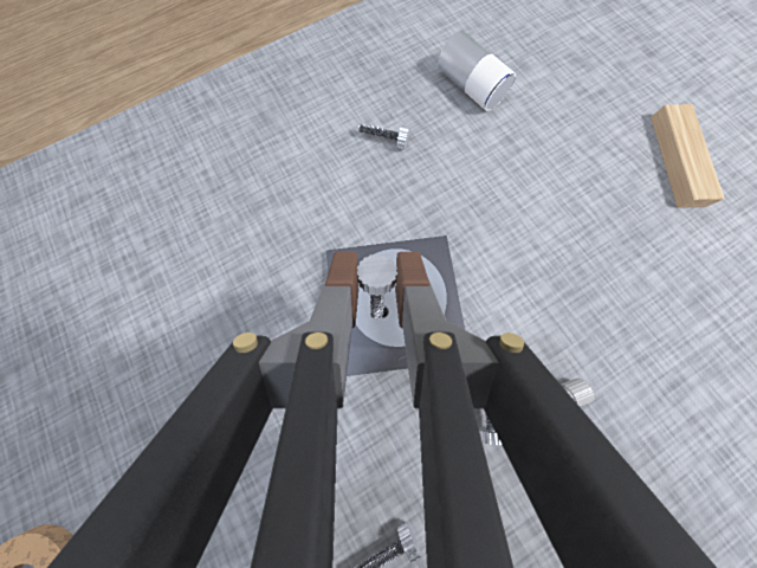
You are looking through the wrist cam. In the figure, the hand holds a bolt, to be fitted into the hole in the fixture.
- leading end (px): (376, 313)
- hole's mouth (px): (382, 311)
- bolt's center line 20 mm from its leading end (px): (376, 291)
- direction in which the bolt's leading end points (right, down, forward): [0.00, 0.54, 0.84]
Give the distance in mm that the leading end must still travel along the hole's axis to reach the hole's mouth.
Hard to tell from nearly end-on: probably 8 to 24 mm. A side view would help.
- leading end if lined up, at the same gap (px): (382, 305)
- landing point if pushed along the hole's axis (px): (377, 318)
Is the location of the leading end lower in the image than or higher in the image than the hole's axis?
lower
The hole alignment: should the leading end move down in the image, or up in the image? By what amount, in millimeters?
4 mm up
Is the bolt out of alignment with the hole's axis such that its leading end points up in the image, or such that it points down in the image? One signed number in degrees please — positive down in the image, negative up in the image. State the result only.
19
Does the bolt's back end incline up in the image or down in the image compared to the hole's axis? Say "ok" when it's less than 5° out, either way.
up
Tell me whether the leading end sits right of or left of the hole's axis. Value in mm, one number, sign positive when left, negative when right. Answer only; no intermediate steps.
3
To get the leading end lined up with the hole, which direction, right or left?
right
